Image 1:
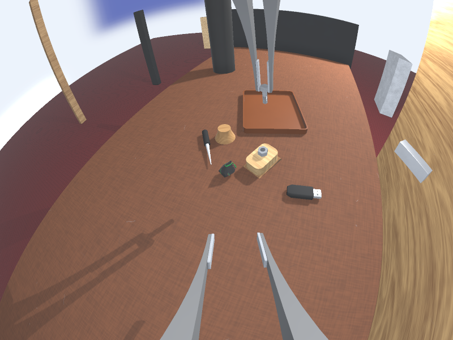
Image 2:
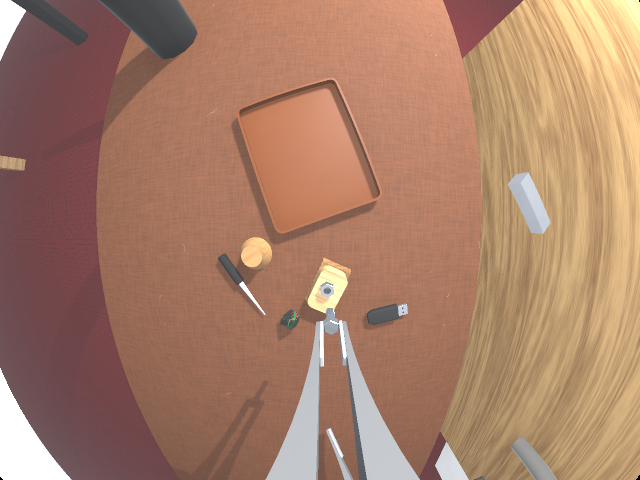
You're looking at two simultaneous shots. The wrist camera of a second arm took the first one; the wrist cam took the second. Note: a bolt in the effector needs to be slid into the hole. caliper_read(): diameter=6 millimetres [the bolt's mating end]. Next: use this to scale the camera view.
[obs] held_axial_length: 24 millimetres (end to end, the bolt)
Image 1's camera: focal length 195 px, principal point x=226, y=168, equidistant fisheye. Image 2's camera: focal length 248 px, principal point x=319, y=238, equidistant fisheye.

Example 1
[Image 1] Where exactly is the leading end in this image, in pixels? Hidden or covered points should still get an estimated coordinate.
x=265, y=102
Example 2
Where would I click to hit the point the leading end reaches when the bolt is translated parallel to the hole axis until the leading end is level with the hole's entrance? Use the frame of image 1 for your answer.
x=265, y=142
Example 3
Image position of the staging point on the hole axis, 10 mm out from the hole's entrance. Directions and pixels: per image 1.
x=262, y=144
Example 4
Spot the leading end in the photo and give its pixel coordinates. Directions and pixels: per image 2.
x=330, y=310
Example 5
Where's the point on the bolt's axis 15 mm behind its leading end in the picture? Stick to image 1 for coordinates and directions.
x=264, y=92
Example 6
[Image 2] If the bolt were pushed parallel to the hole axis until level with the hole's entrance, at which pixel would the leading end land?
x=328, y=277
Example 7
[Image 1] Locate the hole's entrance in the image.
x=262, y=149
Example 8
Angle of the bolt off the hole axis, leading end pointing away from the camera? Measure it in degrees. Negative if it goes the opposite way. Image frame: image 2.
0
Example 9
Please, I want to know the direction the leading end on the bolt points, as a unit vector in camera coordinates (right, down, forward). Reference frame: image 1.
[0.16, 0.59, 0.80]
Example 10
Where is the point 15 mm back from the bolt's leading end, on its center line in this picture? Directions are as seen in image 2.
x=330, y=321
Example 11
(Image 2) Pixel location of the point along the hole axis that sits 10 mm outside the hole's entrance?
x=327, y=294
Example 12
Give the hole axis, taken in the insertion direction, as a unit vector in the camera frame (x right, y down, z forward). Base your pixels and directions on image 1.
[0.16, 0.59, 0.80]
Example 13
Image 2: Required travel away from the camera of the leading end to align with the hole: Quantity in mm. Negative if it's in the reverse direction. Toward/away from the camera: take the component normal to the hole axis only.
14
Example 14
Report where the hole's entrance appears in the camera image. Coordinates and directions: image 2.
x=327, y=290
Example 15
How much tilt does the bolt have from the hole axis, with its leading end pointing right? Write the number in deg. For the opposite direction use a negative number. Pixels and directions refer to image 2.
0
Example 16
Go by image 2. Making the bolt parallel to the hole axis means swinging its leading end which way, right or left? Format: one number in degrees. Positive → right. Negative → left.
0
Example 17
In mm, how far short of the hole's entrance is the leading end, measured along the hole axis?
71 mm
